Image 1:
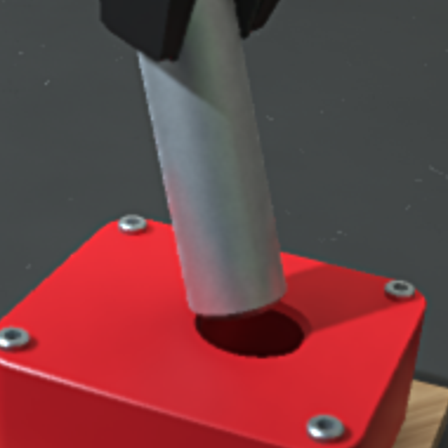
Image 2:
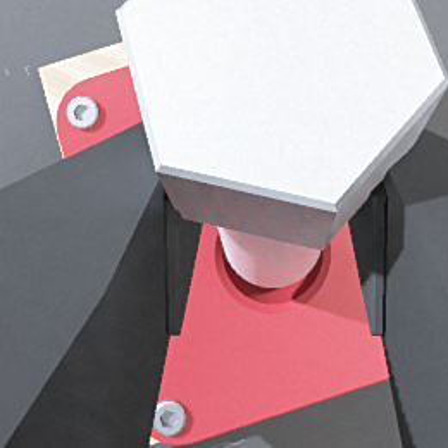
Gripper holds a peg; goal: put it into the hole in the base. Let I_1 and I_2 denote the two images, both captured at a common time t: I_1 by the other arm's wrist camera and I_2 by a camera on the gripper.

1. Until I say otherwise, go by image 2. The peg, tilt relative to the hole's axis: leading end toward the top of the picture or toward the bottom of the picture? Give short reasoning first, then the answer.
Leading end at (272, 236)
50 mm back along its center line: (275, 161)
If it were straight, that would be at (271, 322)
The difference has a component of 155.3 px toward the top of the picture
At about 9.21 px/mm, that's 155.3 / 9.21 = 16.9 mm
Its back end leans asin(16.9 / 50) = 20° that way, so its leading end points toward the bottom of the picture
Final answer: down
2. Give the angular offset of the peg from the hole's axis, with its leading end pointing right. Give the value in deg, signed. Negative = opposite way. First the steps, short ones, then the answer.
Leading end at (272, 236)
50 mm back along its center line: (275, 161)
If it were straight, that would be at (271, 322)
The difference has a component of 4.4 px right
At about 8.95 px/mm, that's 4.4 / 8.95 = 0.5 mm
Its back end leans asin(0.5 / 50) = 1° that way, so its leading end points left
Final answer: -1
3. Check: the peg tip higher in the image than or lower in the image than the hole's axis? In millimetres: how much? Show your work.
Leading end at (272, 236), hole at (272, 253)
Gap along the axis ≈ 2.4 mm
Pushed straight in, it lands at (272, 234)
Its miss has a component of 19.5 px toward the top of the picture
Scale that way ≈ 6.02 px/mm
Offset = 19.5 / 6.02 = 3.2 mm
Final answer: higher, 3.2 mm
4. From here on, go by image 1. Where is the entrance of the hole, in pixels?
(253, 325)
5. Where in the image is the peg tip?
(239, 306)
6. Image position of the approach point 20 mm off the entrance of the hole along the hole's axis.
(264, 219)
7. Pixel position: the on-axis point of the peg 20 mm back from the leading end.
(217, 192)
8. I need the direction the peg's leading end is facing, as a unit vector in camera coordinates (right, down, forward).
[0.19, 0.96, 0.22]
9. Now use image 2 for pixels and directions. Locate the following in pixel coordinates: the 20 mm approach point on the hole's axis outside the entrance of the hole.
(272, 281)
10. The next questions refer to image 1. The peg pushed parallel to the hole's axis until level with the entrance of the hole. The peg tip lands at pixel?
(238, 318)
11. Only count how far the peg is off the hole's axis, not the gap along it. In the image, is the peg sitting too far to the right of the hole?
No
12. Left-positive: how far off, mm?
2.7 mm
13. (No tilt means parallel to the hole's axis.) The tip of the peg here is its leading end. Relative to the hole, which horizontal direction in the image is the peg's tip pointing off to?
Right
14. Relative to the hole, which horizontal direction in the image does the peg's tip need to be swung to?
Left
